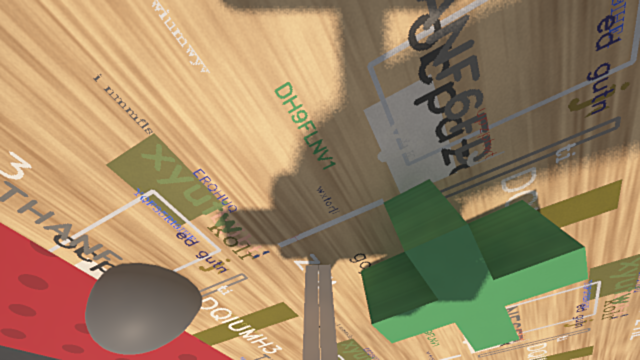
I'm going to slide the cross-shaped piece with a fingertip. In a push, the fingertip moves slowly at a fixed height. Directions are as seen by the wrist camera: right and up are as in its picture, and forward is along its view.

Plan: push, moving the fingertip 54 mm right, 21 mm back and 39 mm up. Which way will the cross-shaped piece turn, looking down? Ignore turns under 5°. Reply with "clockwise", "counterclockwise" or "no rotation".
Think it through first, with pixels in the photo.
The push goes from (318, 275) to (459, 198).
In the photo, it goes mostly right.
The center of mass is at (454, 274). Projected to the push's height, it's at (448, 264).
The push's line passes above the center of mass.
Pushing right, above the center of mass, turns it clockwise.
Answer: clockwise

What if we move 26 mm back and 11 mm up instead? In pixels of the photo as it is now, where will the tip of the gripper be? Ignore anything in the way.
(317, 274)
